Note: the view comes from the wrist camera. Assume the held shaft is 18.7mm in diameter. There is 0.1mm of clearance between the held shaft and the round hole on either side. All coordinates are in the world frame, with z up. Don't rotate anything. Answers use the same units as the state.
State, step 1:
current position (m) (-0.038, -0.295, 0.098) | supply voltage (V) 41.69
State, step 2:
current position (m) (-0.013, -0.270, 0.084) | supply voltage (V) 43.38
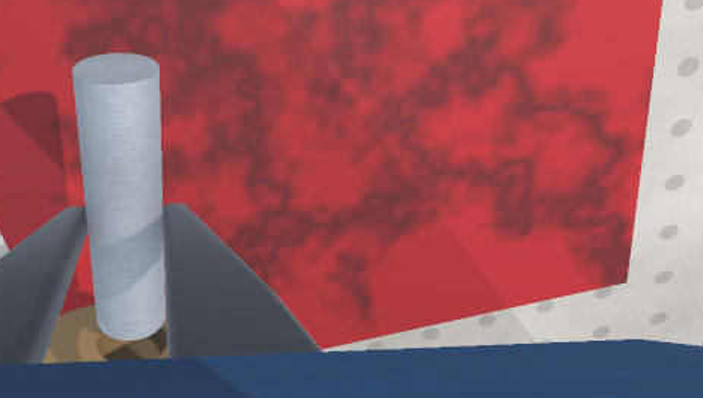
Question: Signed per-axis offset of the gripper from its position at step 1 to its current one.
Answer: (0.025, 0.025, -0.014)

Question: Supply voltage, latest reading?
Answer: 43.38 V

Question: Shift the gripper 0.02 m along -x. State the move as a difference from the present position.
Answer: (-0.020, 0.000, 0.000)
